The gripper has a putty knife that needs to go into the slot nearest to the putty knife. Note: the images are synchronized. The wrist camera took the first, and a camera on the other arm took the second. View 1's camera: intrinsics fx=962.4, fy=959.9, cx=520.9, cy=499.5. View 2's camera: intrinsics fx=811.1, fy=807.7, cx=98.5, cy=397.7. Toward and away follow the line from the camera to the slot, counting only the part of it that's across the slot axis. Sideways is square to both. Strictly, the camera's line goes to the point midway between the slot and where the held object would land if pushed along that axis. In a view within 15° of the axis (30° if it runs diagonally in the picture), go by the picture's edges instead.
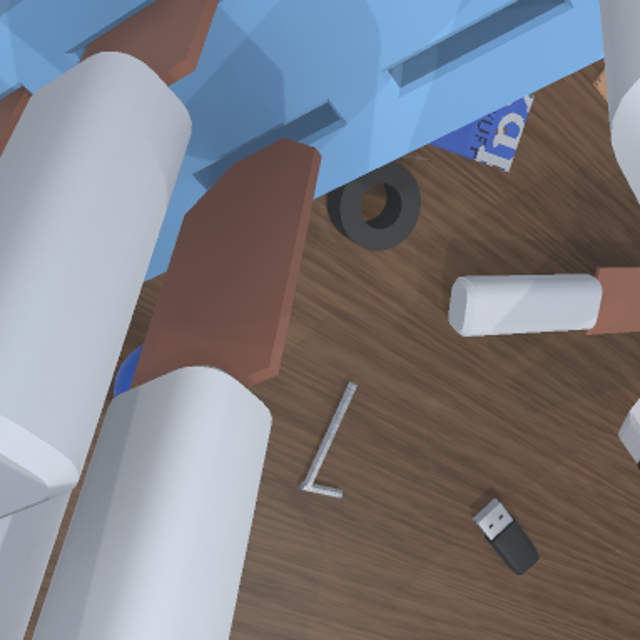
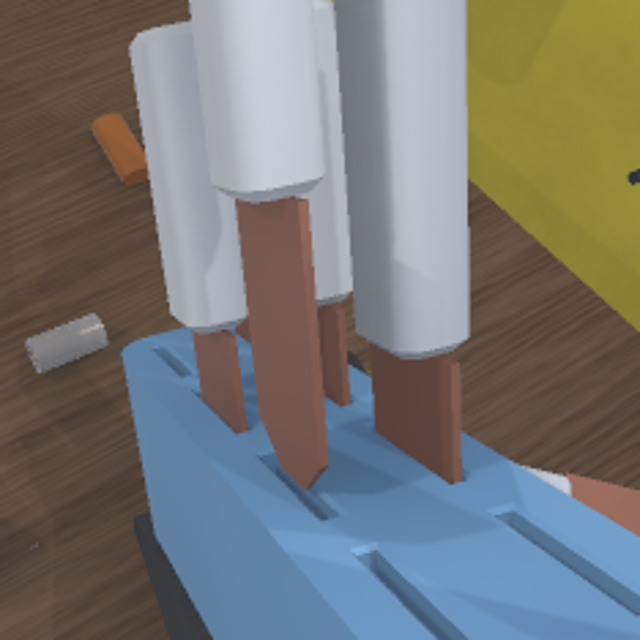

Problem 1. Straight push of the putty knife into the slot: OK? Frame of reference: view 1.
Yes. It's lined up and straight, so push it straight in.
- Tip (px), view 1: (259,153)
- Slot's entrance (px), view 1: (263,150)
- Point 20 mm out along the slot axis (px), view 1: (241,238)
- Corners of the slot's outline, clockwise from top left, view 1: (190,177), (327,105), (340,122), (205,192)
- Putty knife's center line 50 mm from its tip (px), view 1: (194,402)
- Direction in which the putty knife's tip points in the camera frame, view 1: [0.00, -0.82, 0.57]
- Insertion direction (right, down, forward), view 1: [0.00, -0.82, 0.57]
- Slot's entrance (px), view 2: (296,480)
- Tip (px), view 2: (295,477)
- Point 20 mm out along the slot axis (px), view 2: (285,375)
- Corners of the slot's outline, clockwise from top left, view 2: (258,452), (274,448), (341,512), (323,517)
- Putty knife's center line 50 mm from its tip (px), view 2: (267,192)
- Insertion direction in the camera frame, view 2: [0.18, 0.91, 0.37]
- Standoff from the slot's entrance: 0.2 mm
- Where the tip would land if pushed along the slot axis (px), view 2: (295,478)
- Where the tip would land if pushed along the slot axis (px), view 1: (260,152)
